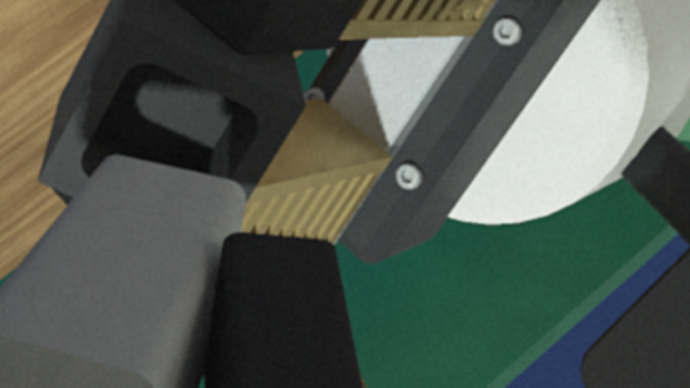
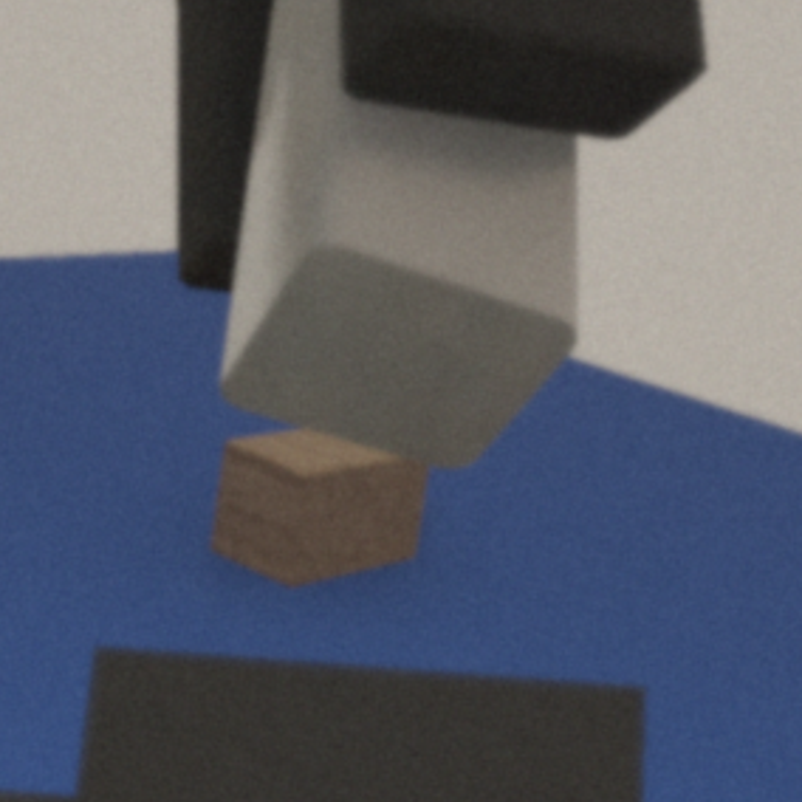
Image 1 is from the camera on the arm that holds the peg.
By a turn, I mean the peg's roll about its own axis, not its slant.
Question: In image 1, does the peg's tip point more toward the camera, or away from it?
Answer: Away
